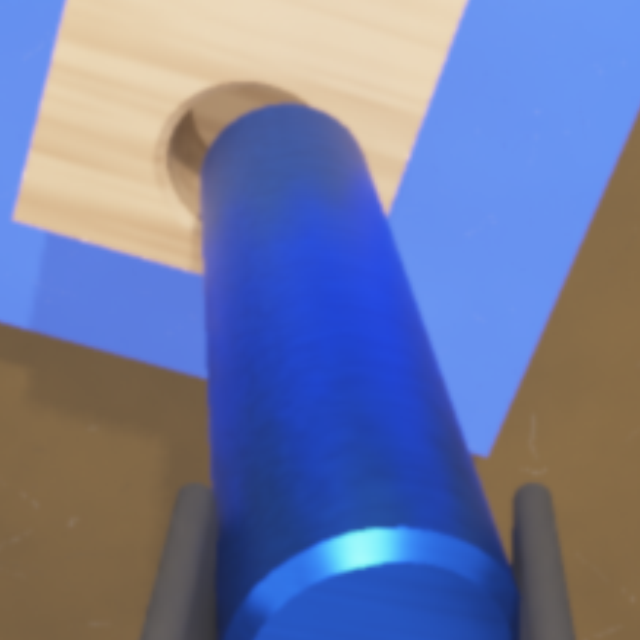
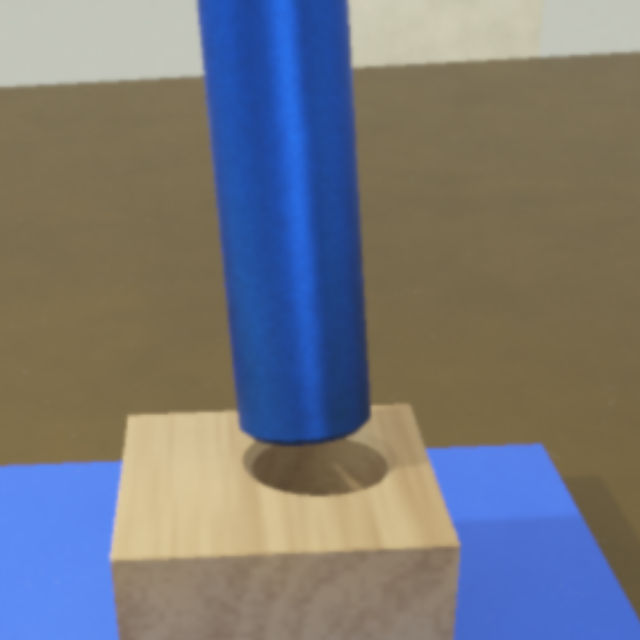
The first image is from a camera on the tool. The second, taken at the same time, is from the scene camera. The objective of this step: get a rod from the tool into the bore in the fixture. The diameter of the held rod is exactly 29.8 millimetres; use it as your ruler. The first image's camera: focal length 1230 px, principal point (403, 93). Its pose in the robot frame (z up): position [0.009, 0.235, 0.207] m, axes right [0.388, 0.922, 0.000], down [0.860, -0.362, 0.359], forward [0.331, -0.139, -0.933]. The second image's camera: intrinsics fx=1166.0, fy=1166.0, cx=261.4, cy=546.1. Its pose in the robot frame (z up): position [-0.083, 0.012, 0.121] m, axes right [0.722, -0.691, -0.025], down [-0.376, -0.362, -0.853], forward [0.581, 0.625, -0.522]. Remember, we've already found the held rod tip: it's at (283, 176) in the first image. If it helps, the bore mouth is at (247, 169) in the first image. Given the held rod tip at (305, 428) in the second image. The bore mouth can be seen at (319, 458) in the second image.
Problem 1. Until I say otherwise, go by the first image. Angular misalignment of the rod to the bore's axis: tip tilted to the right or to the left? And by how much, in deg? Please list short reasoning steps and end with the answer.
Tip at (283, 176)
50 mm back along its center line: (312, 322)
If it were straight, that would be at (251, 326)
The difference has a component of 57.6 px to the right
At about 7.09 px/mm, that's 57.6 / 7.09 = 8.1 mm
Its rear end leans asin(8.1 / 50) = 9° that way, so its tip points to the left
Final answer: left, 9 deg
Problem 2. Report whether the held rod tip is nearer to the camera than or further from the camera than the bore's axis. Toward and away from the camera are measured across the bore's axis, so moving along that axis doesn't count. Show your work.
The first image: tip at (283, 176), bore at (247, 169)
The second image: tip at (305, 428), bore at (319, 458)
Let g be the gap along the axis, d the offset away from the first image's camera, and s the offset to the right in the first image
s ≈ 6.6 mm
In the first image it looks -0.3 mm out along the axis: 0.43 g + 0.9 d - 0.03 s = -0.3
In the second image it looks 6.8 mm out along the axis: 0.89 g + 0.07 d + 0.45 s = 6.8
Solving: g = 4.5 mm, d = -2.3 mm
Final answer: nearer
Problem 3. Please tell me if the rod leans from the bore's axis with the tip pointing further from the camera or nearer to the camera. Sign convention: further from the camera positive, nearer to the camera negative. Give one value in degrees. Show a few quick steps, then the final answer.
Tip at (283, 176)
50 mm back along its center line: (312, 322)
If it were straight, that would be at (251, 326)
The difference has a component of 14.4 px nearer to the camera
At about 6.11 px/mm, that's 14.4 / 6.11 = 2.4 mm
Its rear end leans asin(2.4 / 50) = 3° that way, so its tip points further from the camera
Final answer: 3
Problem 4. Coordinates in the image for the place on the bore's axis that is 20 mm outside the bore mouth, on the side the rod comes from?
(233, 218)
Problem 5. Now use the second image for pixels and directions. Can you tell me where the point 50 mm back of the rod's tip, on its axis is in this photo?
(287, 198)
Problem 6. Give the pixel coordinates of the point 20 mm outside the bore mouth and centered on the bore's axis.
(319, 375)
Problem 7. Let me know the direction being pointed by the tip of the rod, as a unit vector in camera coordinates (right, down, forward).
[0.09, 0.92, 0.38]
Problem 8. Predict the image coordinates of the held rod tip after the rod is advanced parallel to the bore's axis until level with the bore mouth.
(305, 446)
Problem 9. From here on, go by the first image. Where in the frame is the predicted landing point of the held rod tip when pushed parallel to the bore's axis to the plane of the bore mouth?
(286, 166)
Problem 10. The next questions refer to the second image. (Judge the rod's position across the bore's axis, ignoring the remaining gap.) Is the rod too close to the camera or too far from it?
Too far
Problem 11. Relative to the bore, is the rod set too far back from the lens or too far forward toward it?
Too far back from the lens, 6.2 mm.
